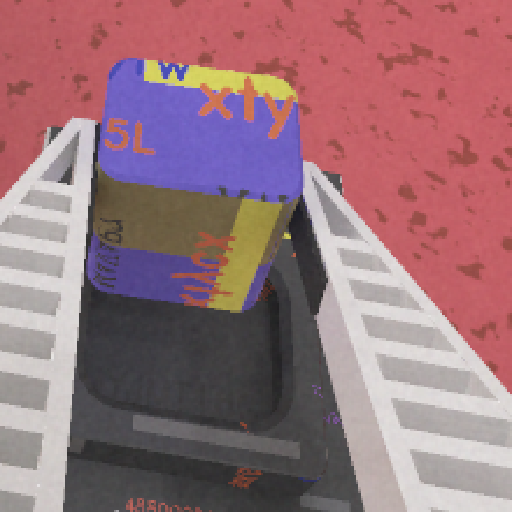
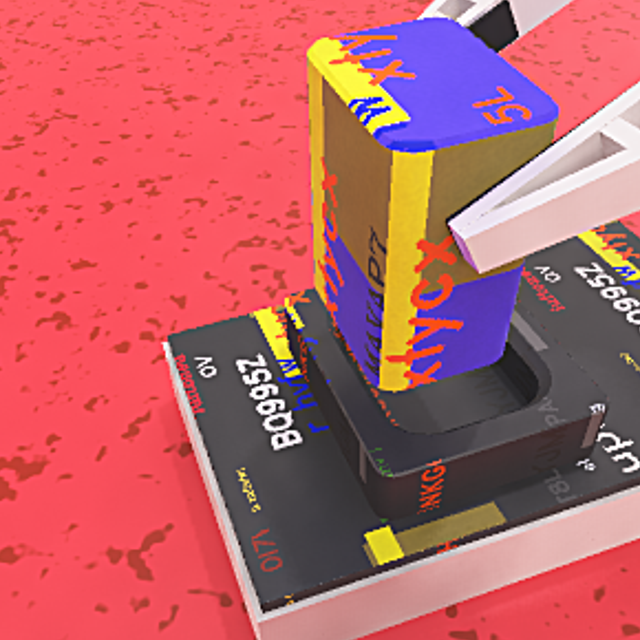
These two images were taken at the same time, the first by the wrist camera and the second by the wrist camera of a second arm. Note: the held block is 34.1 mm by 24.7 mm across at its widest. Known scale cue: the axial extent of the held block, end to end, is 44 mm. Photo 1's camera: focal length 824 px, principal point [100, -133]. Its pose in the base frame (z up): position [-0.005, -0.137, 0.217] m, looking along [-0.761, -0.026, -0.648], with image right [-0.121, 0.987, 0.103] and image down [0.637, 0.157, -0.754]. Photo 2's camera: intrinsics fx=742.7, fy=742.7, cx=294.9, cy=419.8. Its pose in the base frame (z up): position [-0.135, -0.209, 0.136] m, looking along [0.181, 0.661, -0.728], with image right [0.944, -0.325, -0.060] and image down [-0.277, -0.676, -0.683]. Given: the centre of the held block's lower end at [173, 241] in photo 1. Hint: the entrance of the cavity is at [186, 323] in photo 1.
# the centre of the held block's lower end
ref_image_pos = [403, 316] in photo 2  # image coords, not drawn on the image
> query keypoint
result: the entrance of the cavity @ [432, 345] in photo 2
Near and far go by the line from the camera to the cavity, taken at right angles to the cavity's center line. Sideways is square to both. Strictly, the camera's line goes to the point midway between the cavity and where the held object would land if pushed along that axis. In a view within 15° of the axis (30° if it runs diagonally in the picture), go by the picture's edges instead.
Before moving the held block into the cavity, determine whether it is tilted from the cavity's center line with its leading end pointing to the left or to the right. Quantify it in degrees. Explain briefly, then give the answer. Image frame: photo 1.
Leading end at [173, 241]
30 mm back along its center line: [192, 165]
If it were straight, that would be at [200, 166]
The difference has a component of 8.3 px to the left
At about 5.63 px/mm, that's 8.3 / 5.63 = 1.5 mm
Its upper end leans asin(1.5 / 30) = 3° that way, so its leading end points to the right
Final answer: right, 3°
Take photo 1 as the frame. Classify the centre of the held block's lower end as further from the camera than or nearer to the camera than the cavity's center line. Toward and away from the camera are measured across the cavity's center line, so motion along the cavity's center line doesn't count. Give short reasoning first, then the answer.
Photo 1: leading end at [173, 241], cavity at [186, 323]
Photo 2: leading end at [403, 316], cavity at [432, 345]
Let g be the gap along the axis, d the offset away from photo 1's camera, and s the offset to the right in photo 1
s ≈ -8.2 mm
In photo 1 it looks 12.2 mm out along the axis: 0.39 g + 0.92 d + 0.05 s = 12.2
In photo 2 it looks 4.7 mm out along the axis: 0.75 g - 0.13 d + 0.64 s = 4.7
Solving: g = 14.6 mm, d = 7.5 mm
Final answer: further
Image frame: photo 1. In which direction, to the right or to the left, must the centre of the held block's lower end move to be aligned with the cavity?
right
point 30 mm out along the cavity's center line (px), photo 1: [213, 259]
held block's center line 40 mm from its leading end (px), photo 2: [422, 100]
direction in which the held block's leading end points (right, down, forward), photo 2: [0.04, 0.65, 0.76]
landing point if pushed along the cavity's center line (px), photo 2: [400, 375]
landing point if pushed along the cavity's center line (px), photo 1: [163, 272]
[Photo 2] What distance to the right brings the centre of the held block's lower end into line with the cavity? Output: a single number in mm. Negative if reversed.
5.9
